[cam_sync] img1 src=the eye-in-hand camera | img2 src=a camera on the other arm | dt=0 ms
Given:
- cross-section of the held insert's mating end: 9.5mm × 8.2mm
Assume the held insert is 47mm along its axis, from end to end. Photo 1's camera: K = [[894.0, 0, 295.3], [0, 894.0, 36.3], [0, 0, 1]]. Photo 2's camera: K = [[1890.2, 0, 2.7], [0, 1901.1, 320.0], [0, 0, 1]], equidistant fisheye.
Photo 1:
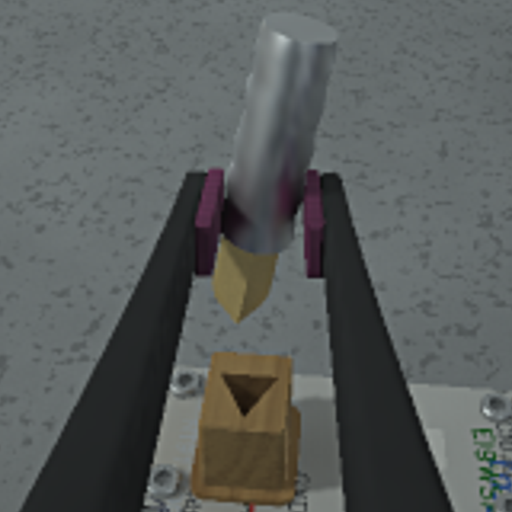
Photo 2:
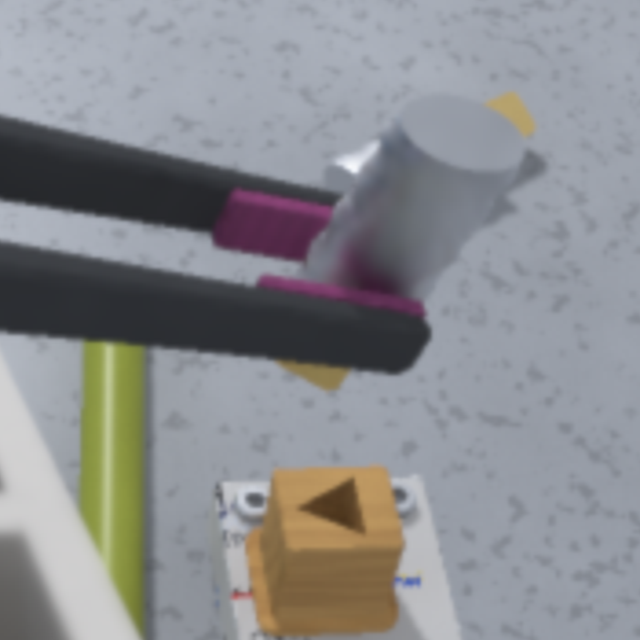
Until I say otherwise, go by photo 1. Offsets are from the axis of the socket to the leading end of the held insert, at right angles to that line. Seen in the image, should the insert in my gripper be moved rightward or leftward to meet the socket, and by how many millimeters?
Rightward, 1.7 mm
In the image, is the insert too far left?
Yes
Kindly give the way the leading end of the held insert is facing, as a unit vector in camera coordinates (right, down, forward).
[-0.21, 0.94, 0.25]
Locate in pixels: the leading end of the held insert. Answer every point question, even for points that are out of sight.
(237, 309)
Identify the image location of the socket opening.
(247, 389)
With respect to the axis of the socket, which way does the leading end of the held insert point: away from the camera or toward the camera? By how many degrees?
toward, 12°
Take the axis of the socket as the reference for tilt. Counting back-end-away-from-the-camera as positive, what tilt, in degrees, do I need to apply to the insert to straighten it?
-12 degrees
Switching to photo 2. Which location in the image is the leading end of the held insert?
(305, 366)
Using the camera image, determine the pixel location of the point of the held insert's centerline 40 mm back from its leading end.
(436, 173)
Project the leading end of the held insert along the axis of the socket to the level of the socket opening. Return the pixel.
(277, 505)
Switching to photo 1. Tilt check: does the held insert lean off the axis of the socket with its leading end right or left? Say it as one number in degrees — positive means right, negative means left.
-11
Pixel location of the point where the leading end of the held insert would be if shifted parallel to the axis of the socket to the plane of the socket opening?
(238, 429)
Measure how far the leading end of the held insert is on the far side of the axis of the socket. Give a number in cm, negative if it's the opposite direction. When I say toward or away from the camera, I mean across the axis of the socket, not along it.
-0.86
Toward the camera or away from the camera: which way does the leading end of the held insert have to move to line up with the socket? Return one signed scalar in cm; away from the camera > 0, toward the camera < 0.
0.86
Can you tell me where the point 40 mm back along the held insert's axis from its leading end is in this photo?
(290, 74)
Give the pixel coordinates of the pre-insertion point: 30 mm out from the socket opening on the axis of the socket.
(247, 262)
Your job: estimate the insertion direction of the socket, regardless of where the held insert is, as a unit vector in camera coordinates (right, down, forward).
[-0.03, 0.89, 0.46]
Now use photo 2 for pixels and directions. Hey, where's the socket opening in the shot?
(338, 506)
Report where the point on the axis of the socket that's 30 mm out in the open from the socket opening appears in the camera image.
(373, 357)
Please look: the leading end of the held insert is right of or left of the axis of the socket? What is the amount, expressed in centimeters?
left, 0.85 cm
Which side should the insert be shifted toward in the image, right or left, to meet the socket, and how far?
Right, 8.5 mm
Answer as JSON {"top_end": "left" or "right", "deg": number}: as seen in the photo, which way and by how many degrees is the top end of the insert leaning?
{"top_end": "right", "deg": 16}
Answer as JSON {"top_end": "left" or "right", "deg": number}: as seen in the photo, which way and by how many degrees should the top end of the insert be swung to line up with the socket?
{"top_end": "left", "deg": 16}
